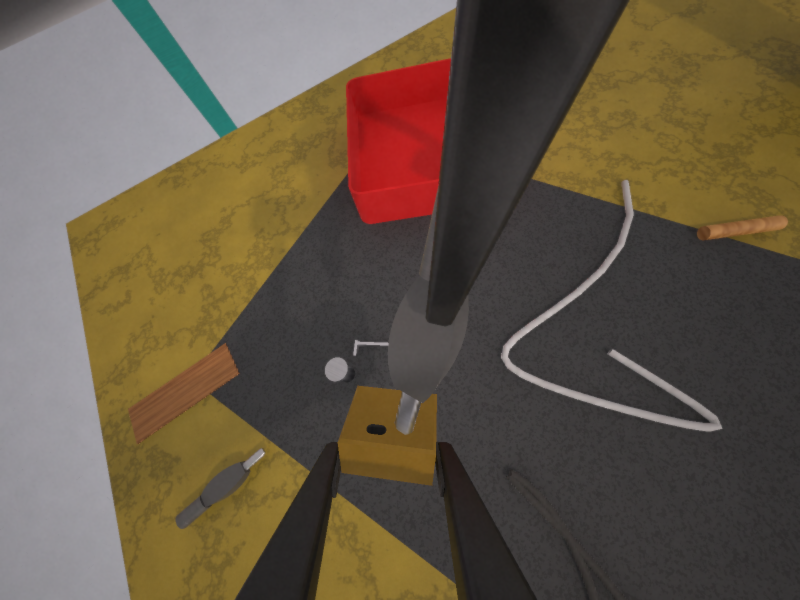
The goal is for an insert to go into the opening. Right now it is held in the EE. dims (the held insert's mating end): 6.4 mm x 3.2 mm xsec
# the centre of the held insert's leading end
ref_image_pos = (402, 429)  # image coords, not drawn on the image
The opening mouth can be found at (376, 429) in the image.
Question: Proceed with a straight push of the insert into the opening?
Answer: Not yet. Tilt the insert's tail end 9° to the left, pivoting on its tip. Twist it 24° anticlockwise, as seen from its tail end. Shift the insert 9 mm to the left and 9 mm away from the viewer. Then slide it straight in.
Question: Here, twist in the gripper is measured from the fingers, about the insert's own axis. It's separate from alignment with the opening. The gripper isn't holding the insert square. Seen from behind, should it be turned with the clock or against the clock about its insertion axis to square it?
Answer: It should be turned against the clock.
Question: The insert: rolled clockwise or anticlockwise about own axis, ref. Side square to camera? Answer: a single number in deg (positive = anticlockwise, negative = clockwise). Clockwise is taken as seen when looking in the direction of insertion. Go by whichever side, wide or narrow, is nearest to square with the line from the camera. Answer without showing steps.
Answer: -18
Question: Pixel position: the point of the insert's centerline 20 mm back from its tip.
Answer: (415, 381)
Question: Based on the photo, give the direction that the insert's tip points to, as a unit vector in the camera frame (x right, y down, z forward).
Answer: [-0.18, 0.88, 0.44]
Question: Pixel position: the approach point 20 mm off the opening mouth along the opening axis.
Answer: (375, 388)
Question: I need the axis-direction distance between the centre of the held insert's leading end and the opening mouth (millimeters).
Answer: 12
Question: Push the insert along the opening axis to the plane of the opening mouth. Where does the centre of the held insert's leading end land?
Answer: (402, 453)
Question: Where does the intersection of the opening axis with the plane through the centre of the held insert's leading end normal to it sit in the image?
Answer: (375, 406)
